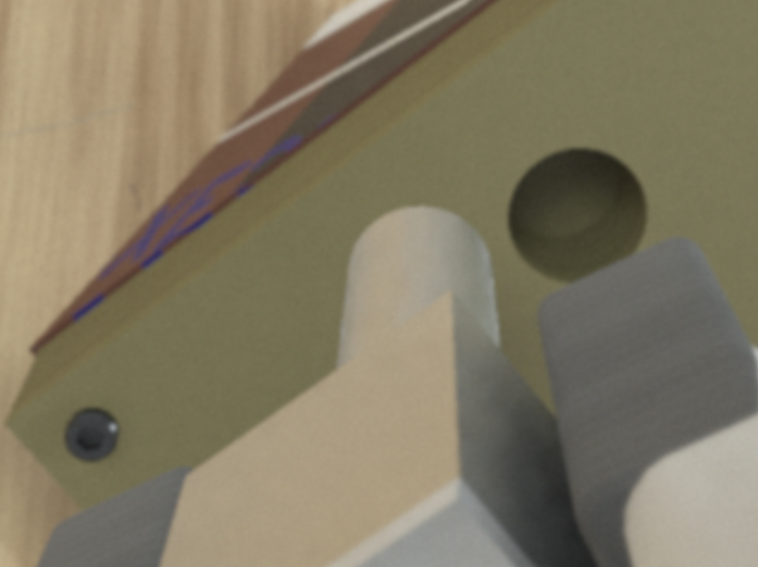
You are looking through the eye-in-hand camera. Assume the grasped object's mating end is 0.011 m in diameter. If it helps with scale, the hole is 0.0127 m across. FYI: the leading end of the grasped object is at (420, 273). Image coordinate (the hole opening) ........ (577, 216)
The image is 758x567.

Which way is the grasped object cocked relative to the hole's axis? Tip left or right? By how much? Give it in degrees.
5° right

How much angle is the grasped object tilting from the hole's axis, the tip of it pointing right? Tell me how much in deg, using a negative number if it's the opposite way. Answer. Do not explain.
5
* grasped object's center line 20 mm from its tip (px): (419, 400)
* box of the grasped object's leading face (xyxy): [348, 206, 491, 339]
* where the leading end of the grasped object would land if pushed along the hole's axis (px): (407, 204)
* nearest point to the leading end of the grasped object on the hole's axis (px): (616, 285)

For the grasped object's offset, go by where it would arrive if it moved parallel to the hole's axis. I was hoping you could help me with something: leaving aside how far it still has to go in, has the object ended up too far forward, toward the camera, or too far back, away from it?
forward

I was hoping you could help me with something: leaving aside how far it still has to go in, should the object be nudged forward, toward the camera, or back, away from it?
back

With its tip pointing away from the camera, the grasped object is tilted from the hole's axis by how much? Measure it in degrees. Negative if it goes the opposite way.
-2

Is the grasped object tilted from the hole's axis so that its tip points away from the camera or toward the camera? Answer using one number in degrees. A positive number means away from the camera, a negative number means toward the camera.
-2

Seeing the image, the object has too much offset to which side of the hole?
The left
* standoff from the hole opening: 18 mm
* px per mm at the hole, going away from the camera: 10.6
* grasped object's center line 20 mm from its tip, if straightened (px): (440, 381)
